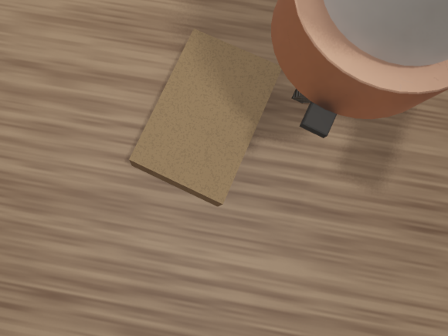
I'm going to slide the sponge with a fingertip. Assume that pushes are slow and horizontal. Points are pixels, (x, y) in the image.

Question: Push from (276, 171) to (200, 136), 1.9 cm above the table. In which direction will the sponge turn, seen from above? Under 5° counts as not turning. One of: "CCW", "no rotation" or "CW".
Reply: CW
